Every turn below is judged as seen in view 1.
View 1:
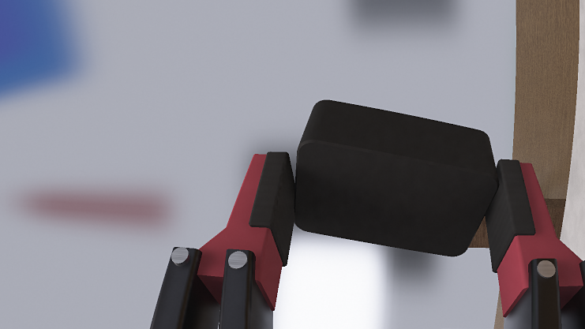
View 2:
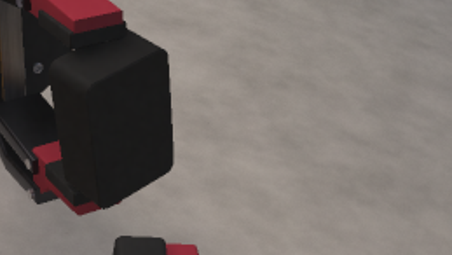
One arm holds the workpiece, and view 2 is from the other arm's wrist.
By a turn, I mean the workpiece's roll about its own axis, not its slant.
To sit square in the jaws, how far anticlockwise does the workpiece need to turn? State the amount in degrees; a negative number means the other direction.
9
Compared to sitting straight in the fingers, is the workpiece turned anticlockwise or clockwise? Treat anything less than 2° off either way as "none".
Clockwise
